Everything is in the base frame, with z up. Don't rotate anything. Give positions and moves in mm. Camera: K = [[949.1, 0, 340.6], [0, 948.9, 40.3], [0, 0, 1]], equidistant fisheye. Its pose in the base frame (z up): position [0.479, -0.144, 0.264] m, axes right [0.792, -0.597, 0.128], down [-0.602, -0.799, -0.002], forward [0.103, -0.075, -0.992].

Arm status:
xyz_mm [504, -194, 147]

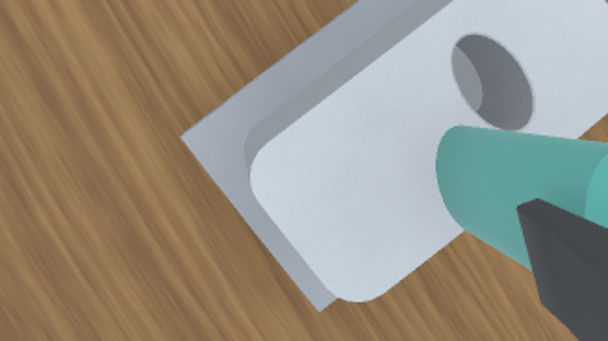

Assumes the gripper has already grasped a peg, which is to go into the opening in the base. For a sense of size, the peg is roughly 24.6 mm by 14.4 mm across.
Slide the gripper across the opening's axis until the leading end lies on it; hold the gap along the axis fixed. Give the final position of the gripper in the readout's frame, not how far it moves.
[522, -182, 147]
